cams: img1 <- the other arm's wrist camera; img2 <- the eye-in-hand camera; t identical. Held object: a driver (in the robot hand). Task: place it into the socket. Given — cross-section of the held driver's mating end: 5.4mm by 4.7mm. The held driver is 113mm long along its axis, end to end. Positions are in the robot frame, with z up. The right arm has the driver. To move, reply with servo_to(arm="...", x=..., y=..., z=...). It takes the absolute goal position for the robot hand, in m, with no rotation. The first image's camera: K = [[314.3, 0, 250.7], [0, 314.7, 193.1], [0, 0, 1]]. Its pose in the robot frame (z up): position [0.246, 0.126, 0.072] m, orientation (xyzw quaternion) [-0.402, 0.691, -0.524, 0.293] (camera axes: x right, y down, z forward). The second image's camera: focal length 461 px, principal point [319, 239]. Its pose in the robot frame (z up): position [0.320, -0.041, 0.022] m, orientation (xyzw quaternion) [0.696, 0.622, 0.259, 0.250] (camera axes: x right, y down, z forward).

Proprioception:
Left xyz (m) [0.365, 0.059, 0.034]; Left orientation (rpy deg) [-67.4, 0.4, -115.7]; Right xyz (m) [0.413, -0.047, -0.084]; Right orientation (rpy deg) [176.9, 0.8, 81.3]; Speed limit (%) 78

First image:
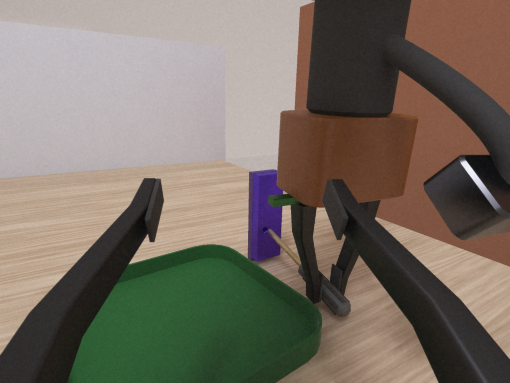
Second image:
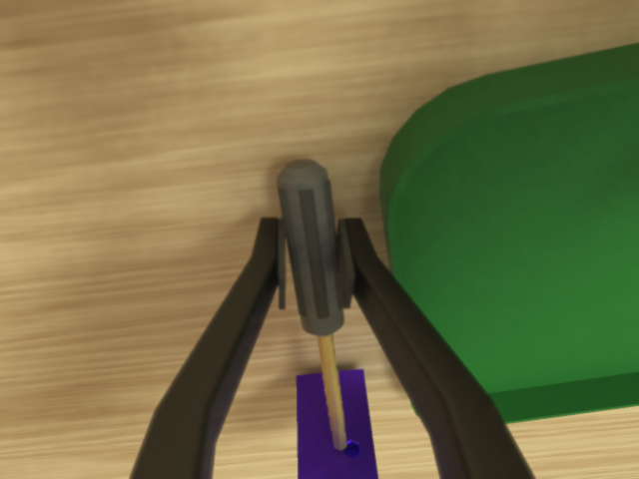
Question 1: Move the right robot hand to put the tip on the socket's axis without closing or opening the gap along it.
servo_to(arm="right", x=0.413, y=-0.043, z=-0.083)
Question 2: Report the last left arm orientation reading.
[-67.4, 0.4, -115.7]
